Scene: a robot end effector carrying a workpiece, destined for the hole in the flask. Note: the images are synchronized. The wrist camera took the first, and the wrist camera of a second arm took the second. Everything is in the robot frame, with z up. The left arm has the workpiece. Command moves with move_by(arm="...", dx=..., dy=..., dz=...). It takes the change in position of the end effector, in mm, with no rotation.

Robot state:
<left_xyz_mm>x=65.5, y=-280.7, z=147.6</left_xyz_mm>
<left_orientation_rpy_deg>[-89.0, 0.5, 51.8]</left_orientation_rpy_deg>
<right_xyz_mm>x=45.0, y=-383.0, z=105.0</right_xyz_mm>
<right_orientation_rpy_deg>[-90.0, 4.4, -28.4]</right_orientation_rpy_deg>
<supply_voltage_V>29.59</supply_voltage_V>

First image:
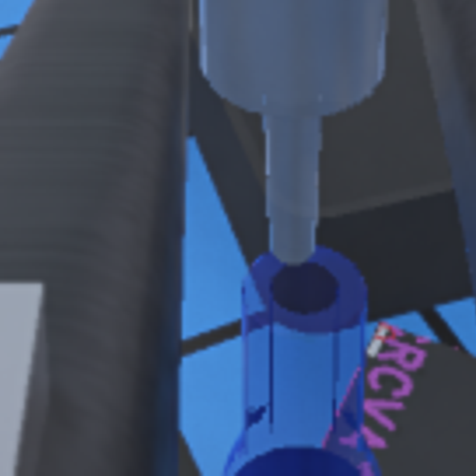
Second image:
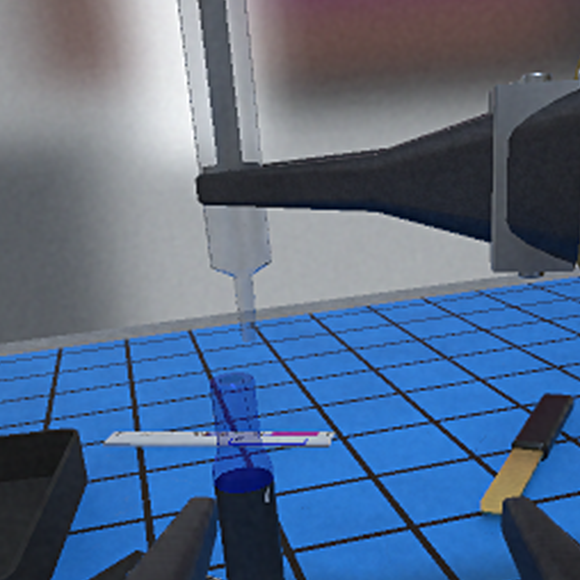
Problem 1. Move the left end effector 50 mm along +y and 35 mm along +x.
move_by(arm="left", dx=35.0, dy=50.0, dz=0.0)

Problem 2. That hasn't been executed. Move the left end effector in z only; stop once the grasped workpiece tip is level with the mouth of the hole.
move_by(arm="left", dx=0.0, dy=0.0, dz=-11.4)

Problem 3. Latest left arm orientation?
[-89.0, 0.5, 51.8]
